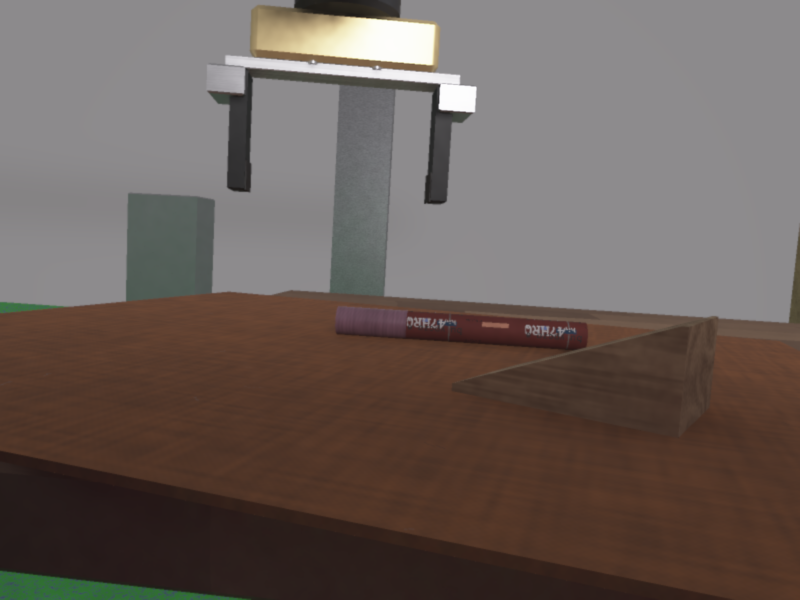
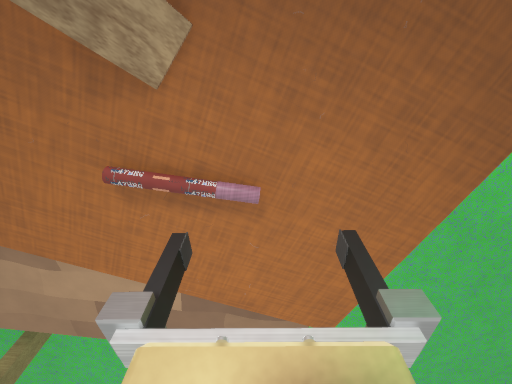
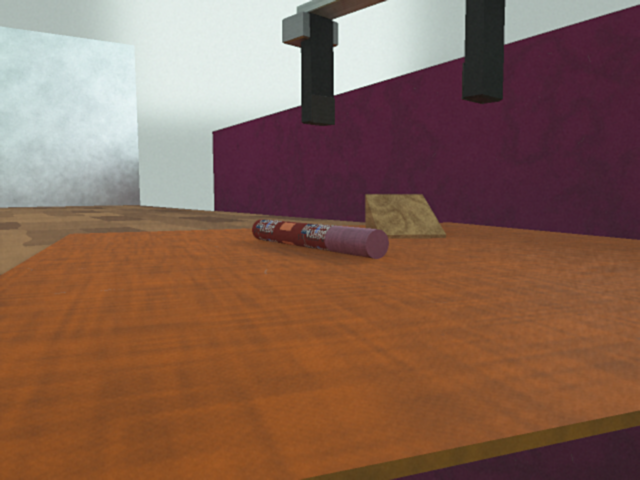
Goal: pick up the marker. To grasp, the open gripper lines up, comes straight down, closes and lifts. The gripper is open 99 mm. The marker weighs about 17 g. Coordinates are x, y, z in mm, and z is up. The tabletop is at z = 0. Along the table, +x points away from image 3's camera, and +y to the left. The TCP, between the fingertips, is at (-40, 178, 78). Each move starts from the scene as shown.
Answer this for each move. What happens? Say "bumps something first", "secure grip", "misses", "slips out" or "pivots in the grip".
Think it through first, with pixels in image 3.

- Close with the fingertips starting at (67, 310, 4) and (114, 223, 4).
Open fingertips: (194, 236) and (310, 230)
Their height above the table: 4 mm
Way in: clear.
Between the pads: nothing. They close 6 mm to the side of it.
Answer: misses

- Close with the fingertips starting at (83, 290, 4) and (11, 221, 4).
Open fingertips: (225, 233) and (310, 242)
Their height above the table: 4 mm
Way in: a finger hits the marker at (313, 224).
Answer: bumps something first

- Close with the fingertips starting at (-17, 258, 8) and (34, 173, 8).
Open fingertips: (248, 240) and (380, 233)
Their height above the table: 8 mm
Way in: clear.
The fingers overlap it by 8 mm from their tips.
Width at the pads: 15 mm
Once gripped, the pads press on it about 5° from head-on.
Weight: about 17 g
Center of mass: (309, 235), 11 mm horizontally from the middle of where it's gripped
The pads can hold that.
Answer: secure grip

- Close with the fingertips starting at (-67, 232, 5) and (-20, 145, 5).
Open fingertips: (286, 256) and (438, 245)
Their height above the table: 5 mm
Way in: clear.
The fingers overlap it by 11 mm from their tips.
Width at the pads: 15 mm
Once gripped, the pads press on it head-on.
Weight: about 17 g
Center of mass: (309, 235), 66 mm horizontally from the middle of where it's gripped
The pads can hold that.
Answer: secure grip

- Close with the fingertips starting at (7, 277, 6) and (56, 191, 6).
Open fingertips: (223, 240) and (353, 233)
Their height above the table: 6 mm
Way in: clear.
The fingers overlap it by 10 mm from their tips.
Width at the pads: 16 mm
Once gripped, the pads press on it head-on.
Weight: about 17 g
Center of mass: (309, 235), 19 mm horizontally from the middle of where it's gripped
The pads can hold that.
Answer: secure grip

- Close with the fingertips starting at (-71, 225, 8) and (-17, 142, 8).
Open fingertips: (299, 251) and (442, 240)
Their height above the table: 8 mm
Way in: clear.
The fingers overlap it by 9 mm from their tips.
Width at the pads: 15 mm
Once gripped, the pads press on it head-on.
Weight: about 17 g
Center of mass: (309, 235), 67 mm horizontally from the middle of where it's gripped
The pads can hold that.
Answer: secure grip

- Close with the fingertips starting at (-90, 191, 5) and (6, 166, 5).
Open fingertips: (374, 262) and (397, 241)
Their height above the table: 5 mm
Way in: clear.
The fingers overlap it by 12 mm from their tips.
They meet a corner or a slope.
That's too steep for friction to hold.
Answer: slips out

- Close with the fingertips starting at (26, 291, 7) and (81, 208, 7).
Open fingertips: (208, 236) and (328, 229)
Their height above the table: 7 mm
Way in: clear.
The fingers overlap it by 9 mm from their tips.
Width at the pads: 15 mm
Once gripped, the pads press on it head-on.
Weight: about 17 g
Center of mass: (309, 235), 46 mm horizontally from the middle of where it's gripped
The pads can hold that.
Answer: secure grip
